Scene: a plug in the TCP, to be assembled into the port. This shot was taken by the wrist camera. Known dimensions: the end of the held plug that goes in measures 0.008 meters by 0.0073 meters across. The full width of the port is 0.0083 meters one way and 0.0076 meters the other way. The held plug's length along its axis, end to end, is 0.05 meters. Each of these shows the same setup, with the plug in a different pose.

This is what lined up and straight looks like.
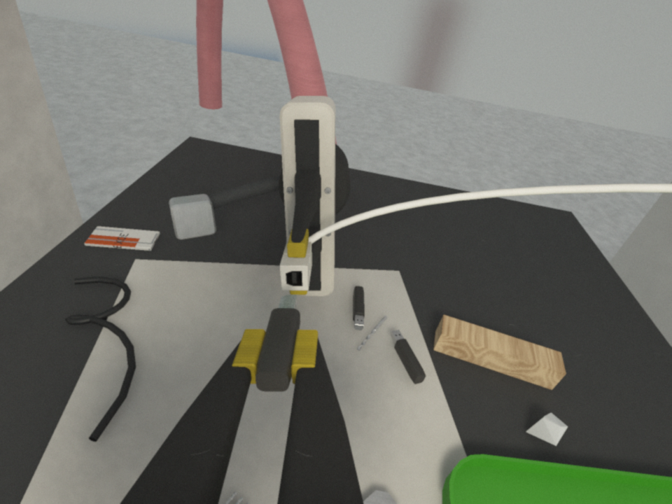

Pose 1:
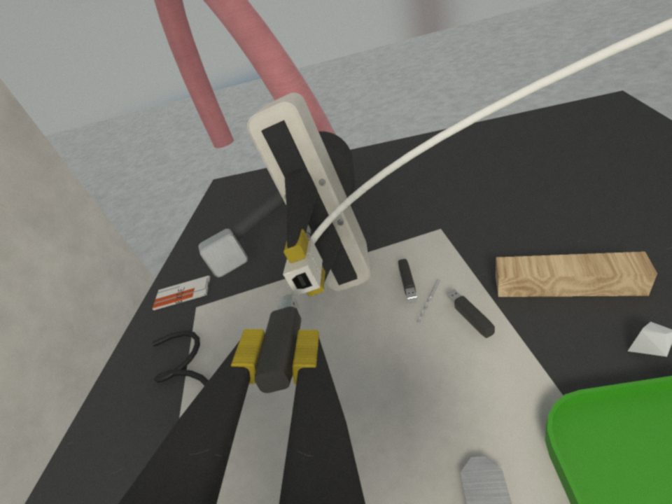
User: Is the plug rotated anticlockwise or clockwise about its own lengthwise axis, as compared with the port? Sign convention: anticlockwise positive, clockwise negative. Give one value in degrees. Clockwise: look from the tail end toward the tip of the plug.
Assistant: -4
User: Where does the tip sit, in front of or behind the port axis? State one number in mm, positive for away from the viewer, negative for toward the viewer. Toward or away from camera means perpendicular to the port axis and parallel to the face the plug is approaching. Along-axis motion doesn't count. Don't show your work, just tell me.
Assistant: -1.3
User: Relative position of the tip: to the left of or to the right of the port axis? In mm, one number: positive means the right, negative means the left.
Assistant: -4.2
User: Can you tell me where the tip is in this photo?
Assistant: [289, 301]
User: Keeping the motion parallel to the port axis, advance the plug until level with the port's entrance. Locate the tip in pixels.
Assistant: [294, 278]
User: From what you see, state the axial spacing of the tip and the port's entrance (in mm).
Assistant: 20.4 mm

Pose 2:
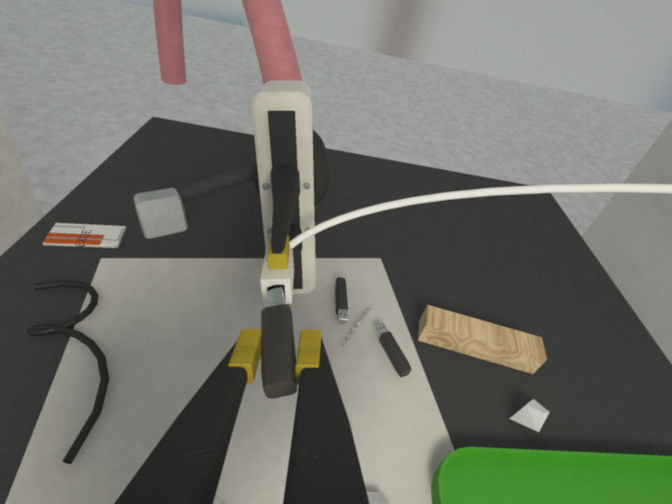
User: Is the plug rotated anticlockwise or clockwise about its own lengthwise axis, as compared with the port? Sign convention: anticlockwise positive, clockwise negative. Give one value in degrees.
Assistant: +8
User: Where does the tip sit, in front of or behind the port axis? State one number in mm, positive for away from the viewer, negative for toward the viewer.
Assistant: -4.2
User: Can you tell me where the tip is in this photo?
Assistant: [275, 294]
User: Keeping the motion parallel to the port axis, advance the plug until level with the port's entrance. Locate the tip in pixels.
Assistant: [277, 285]
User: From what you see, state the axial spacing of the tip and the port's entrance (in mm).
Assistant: 7.2 mm

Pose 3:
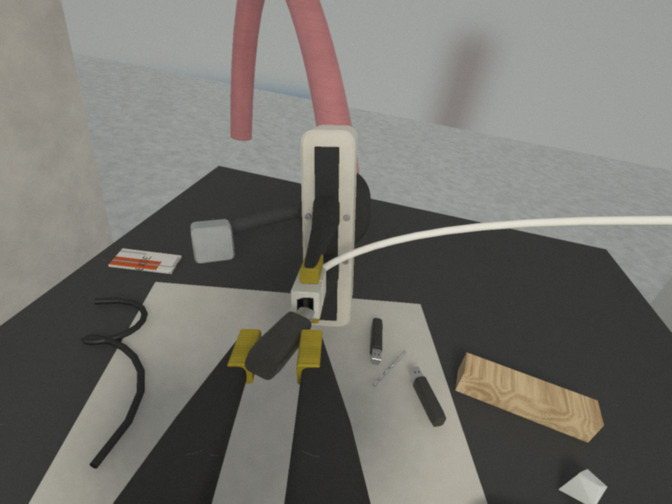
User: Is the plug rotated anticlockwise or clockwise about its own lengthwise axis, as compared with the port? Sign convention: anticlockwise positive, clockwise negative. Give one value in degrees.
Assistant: -19
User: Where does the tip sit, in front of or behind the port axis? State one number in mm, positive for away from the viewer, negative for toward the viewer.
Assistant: -0.7
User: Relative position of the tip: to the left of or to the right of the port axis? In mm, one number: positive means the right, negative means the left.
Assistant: +1.6
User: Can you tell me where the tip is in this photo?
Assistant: [305, 315]
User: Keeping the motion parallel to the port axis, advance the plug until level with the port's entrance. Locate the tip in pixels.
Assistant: [308, 305]
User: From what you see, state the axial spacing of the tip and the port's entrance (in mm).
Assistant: 9.5 mm

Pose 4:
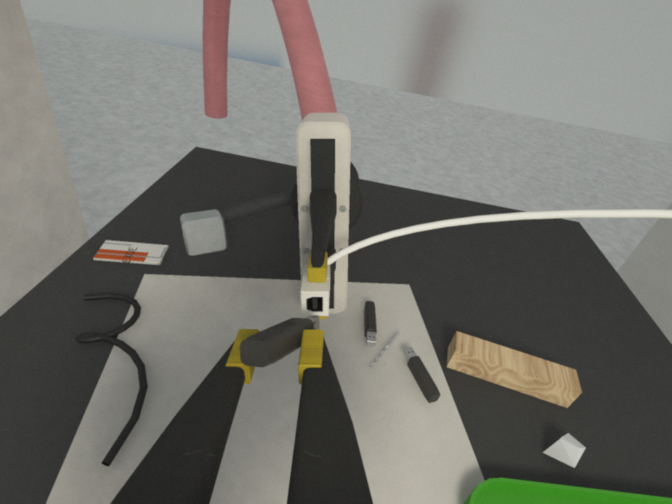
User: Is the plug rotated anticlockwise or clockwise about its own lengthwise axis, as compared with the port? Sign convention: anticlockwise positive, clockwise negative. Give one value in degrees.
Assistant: +7
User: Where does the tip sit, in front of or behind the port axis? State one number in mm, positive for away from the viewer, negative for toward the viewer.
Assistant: +0.1
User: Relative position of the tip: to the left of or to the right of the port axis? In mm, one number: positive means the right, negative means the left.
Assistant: -0.1
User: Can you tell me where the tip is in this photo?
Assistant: [312, 323]
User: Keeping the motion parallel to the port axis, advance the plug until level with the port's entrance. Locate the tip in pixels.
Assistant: [314, 304]
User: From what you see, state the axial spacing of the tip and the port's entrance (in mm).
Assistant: 16.1 mm

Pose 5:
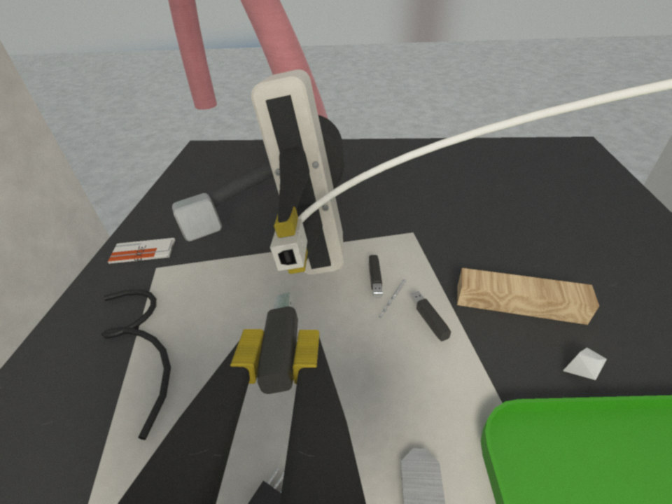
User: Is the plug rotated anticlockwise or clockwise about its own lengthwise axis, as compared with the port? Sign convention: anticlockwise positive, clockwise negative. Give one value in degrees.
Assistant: 0
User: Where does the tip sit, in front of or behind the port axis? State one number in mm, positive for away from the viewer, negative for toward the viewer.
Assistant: +6.2
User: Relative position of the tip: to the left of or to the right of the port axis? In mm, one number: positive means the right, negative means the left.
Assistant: +3.0
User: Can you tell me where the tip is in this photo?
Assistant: [284, 300]
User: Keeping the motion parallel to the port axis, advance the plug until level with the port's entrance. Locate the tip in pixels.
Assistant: [290, 268]
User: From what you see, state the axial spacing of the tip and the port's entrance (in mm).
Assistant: 27.5 mm

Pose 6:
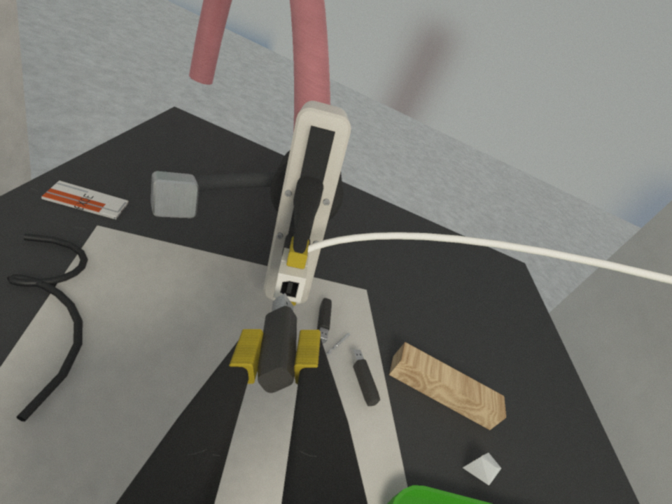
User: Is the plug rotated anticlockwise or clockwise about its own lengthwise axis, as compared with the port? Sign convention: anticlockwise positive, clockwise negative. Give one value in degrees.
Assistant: +41
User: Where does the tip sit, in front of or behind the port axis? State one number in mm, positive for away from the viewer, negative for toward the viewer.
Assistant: -0.8
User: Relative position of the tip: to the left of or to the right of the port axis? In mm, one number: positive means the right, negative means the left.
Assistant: -2.1
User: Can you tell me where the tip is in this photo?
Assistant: [282, 302]
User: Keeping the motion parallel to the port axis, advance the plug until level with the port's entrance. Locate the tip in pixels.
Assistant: [285, 286]
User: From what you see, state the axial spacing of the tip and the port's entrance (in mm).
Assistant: 14.4 mm

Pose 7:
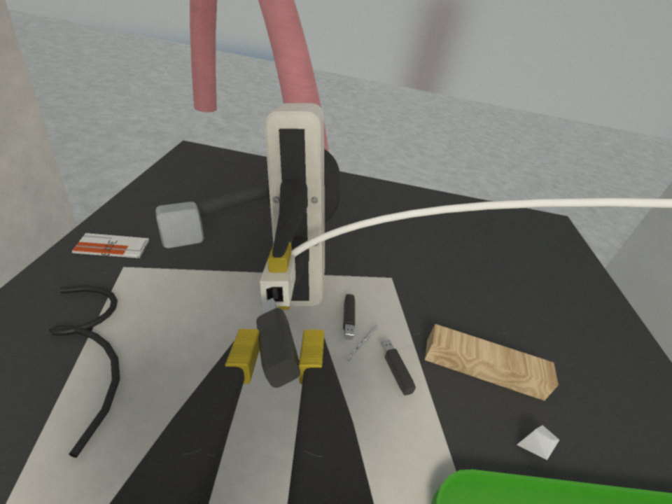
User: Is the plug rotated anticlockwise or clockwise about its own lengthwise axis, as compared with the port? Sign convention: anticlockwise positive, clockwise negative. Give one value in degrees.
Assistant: +22
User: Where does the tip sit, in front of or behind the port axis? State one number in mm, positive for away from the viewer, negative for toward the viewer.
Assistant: -1.6
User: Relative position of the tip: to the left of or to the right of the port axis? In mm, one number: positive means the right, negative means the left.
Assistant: -0.7
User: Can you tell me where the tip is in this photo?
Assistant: [269, 307]
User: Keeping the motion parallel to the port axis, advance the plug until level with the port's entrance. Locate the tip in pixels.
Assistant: [274, 291]
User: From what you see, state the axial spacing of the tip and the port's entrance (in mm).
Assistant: 14.3 mm
